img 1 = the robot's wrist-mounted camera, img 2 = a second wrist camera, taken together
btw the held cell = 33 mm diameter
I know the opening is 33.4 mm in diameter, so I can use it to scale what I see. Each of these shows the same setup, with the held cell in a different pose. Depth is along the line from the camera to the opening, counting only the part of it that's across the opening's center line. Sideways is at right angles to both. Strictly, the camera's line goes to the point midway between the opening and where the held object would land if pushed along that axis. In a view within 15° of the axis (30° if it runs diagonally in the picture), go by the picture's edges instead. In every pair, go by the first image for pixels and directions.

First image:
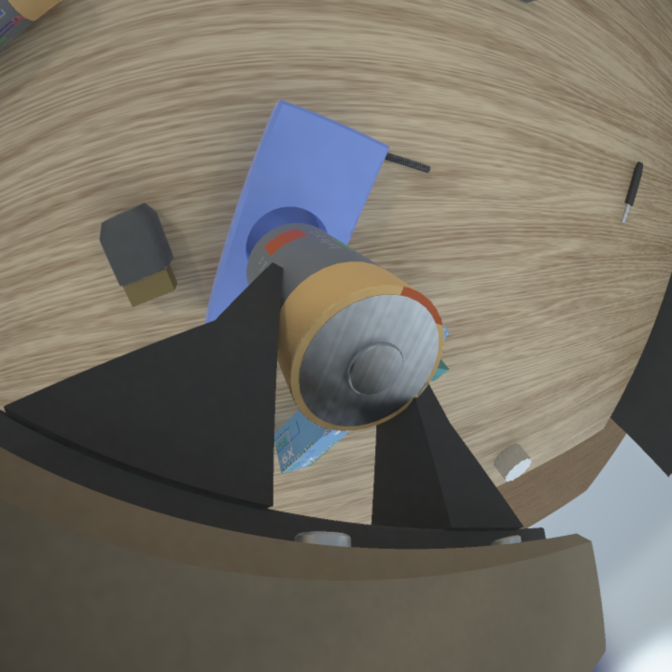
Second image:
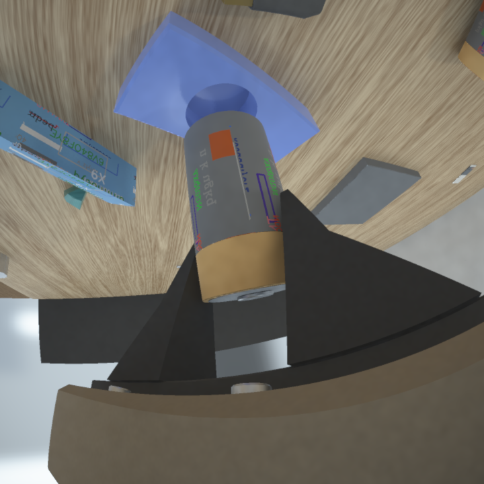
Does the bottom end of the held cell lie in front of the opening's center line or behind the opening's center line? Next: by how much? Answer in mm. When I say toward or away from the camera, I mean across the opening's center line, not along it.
2 mm behind

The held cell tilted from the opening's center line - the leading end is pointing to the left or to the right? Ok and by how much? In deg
5 deg left

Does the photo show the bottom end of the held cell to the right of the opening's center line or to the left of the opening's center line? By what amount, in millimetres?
2 mm left
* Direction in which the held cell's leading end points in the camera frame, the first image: [-0.35, -0.46, 0.81]

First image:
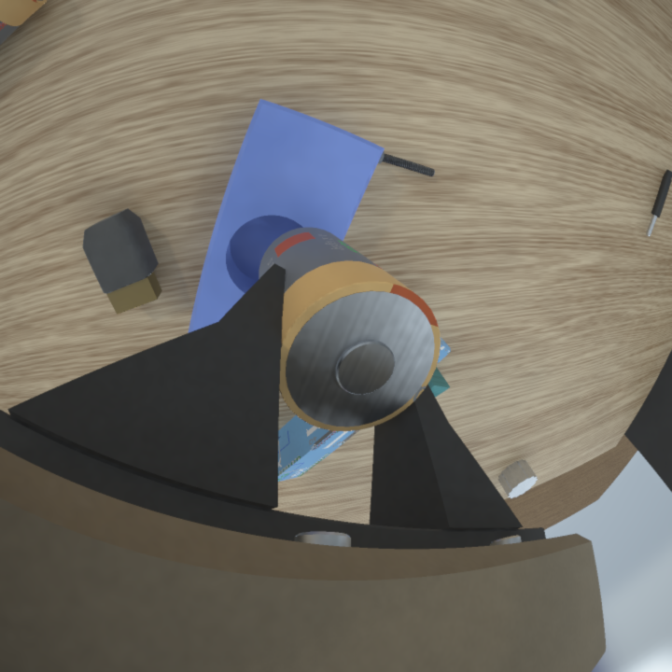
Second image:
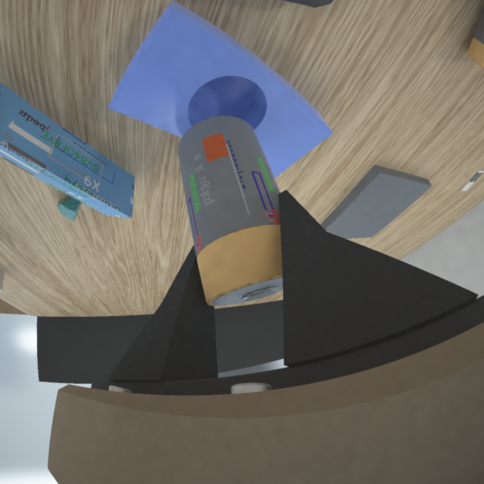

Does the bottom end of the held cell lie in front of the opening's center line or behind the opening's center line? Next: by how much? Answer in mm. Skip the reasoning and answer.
4 mm behind

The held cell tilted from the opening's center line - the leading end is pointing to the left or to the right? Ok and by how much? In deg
4 deg left

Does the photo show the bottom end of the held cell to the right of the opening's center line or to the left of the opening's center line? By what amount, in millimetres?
11 mm right

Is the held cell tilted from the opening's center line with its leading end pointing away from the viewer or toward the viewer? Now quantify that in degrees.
5 deg away
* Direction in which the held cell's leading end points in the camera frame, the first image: [-0.25, -0.44, 0.86]

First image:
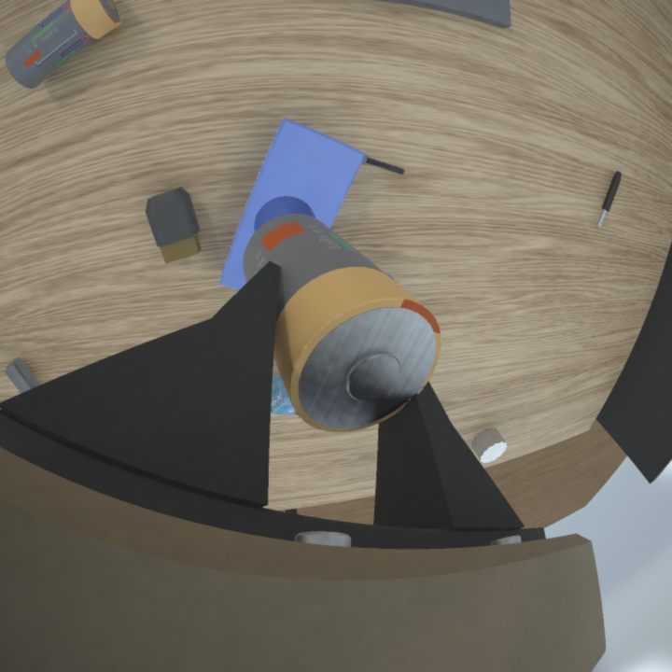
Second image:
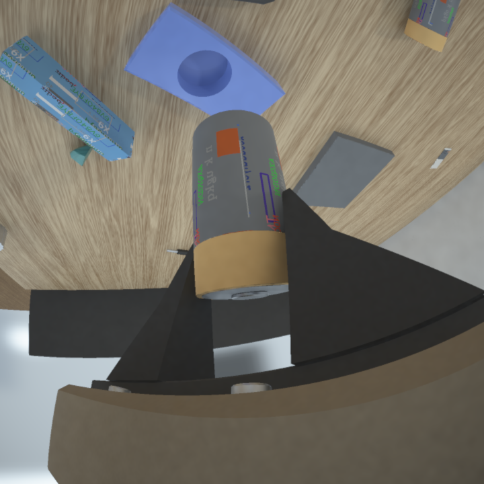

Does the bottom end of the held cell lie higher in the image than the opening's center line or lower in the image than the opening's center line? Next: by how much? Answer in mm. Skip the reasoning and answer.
5 mm higher

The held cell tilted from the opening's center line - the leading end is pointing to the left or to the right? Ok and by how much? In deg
10 deg left

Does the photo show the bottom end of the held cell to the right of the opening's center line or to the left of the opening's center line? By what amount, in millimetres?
2 mm left

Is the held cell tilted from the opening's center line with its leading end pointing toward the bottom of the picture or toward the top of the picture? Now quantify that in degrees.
3 deg up
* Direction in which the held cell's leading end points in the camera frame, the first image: [-0.36, -0.54, 0.76]

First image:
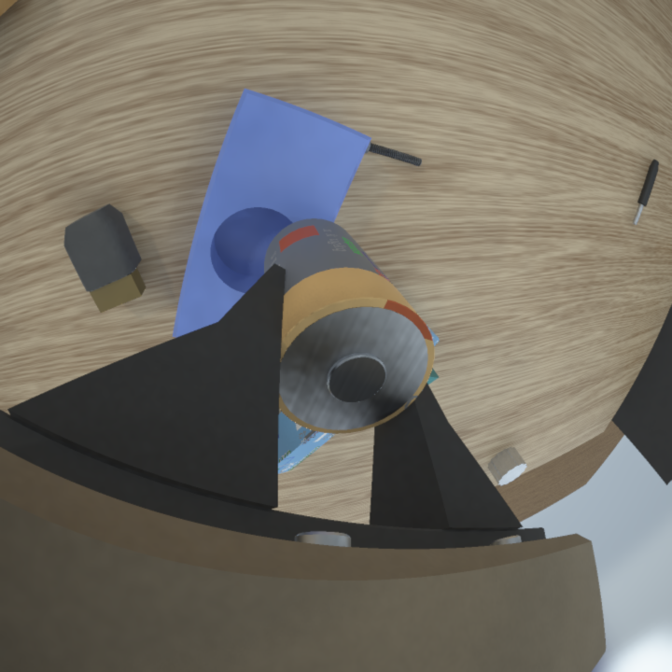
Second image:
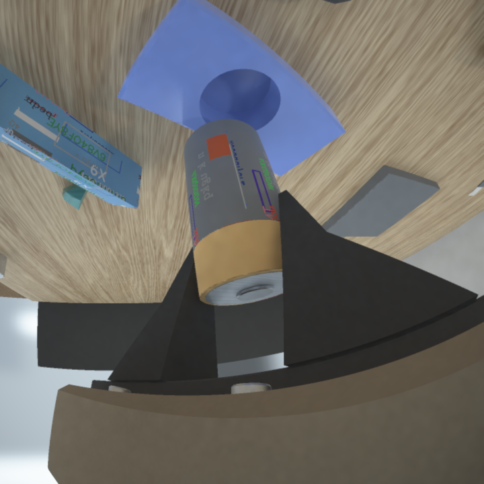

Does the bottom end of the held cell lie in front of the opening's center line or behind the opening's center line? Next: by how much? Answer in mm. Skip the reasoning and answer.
7 mm behind

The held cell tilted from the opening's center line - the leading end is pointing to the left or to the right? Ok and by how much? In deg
2 deg right

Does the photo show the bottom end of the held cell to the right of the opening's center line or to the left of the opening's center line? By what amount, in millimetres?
17 mm right

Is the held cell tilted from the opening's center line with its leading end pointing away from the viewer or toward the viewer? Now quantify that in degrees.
2 deg away
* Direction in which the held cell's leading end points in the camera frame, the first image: [-0.20, -0.53, 0.83]

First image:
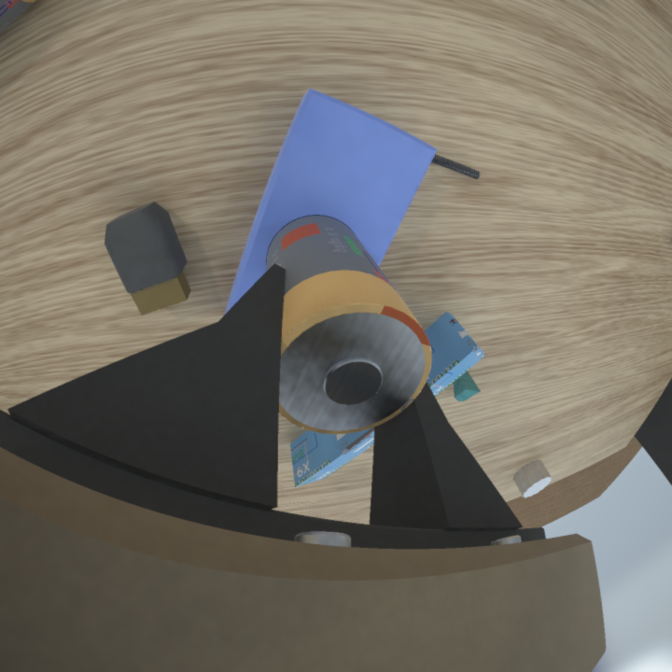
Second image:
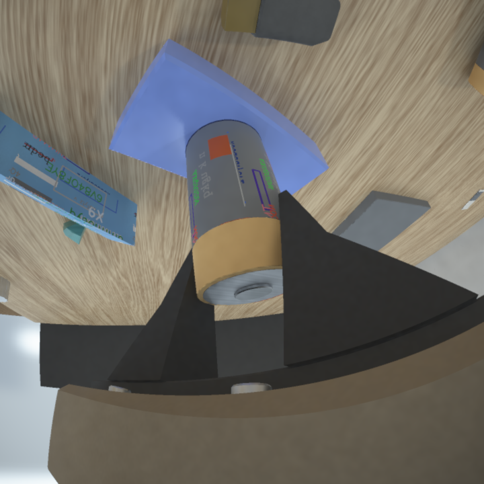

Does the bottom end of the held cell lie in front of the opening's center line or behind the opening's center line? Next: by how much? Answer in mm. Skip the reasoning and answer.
0 mm

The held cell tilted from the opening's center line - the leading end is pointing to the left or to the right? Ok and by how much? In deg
0 deg

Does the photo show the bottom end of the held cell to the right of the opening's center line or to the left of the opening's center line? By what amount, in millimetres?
0 mm

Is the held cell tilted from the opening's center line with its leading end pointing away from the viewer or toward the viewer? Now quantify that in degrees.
0 deg
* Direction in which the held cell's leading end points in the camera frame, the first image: [-0.17, -0.55, 0.82]
